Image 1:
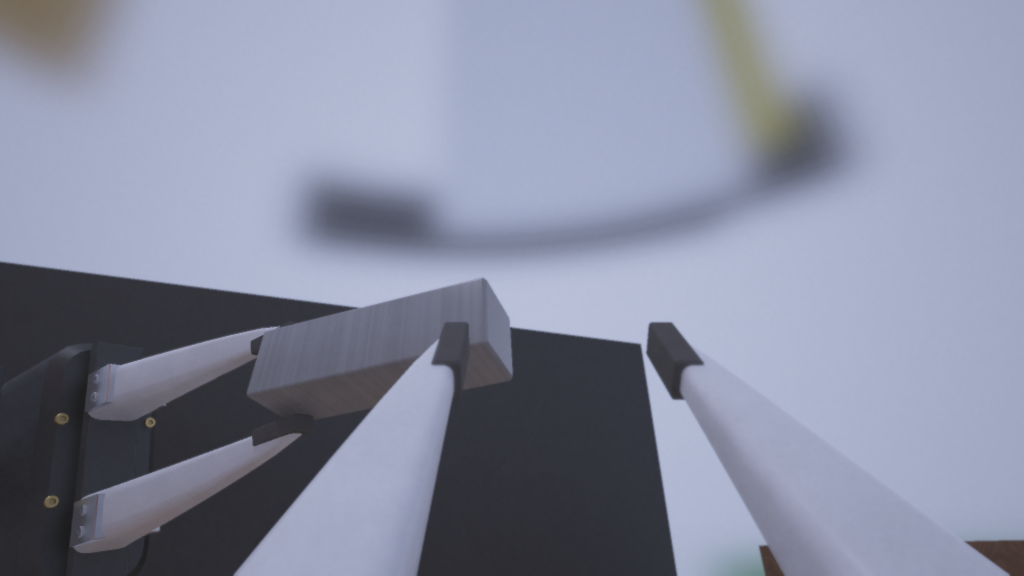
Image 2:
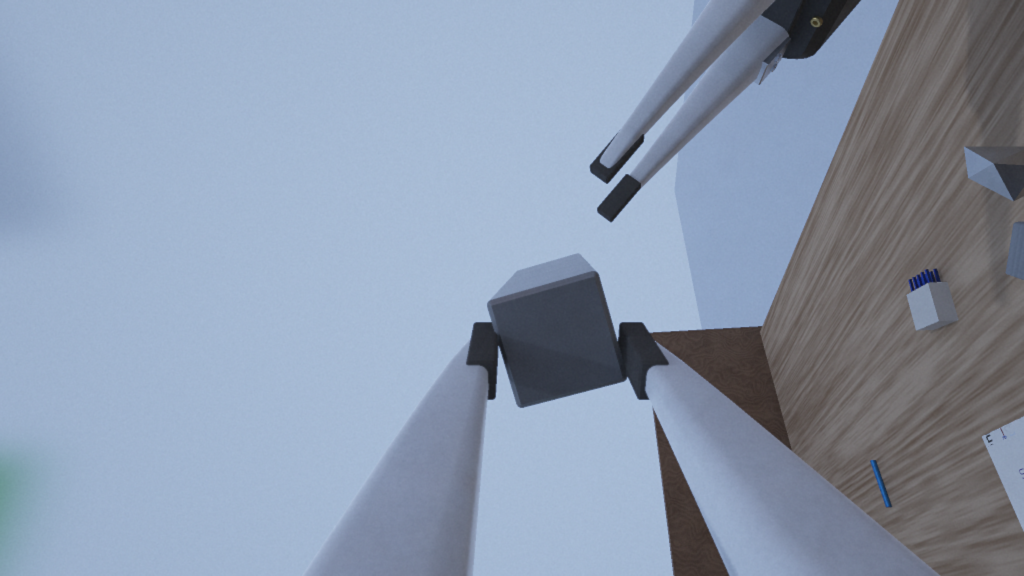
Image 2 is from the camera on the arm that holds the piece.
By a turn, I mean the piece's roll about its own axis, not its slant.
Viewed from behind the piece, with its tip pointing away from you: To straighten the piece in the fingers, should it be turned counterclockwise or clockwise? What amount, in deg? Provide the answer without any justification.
16 degrees clockwise
